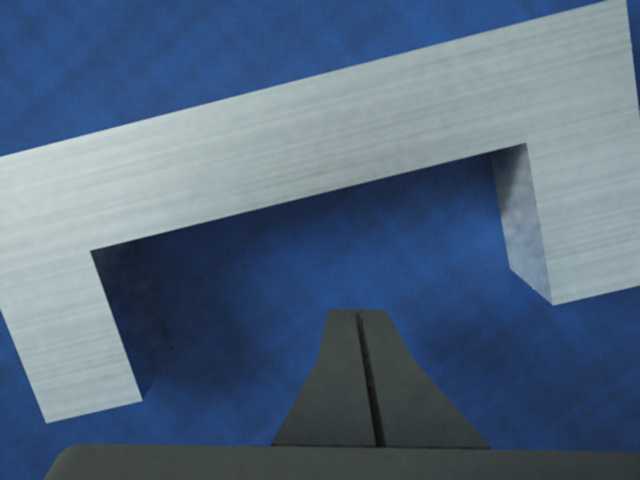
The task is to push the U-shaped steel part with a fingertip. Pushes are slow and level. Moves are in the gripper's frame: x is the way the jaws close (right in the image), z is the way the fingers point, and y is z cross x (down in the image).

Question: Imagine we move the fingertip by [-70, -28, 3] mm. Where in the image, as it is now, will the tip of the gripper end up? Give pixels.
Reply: [41, 214]

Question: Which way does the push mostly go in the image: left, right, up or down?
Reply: left

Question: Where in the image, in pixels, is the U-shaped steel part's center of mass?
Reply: [303, 181]

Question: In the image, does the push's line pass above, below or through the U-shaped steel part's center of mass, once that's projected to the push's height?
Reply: Below it

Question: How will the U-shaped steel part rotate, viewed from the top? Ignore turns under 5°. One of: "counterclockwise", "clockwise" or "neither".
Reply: clockwise

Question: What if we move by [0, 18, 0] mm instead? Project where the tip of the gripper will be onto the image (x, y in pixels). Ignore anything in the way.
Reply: [352, 405]
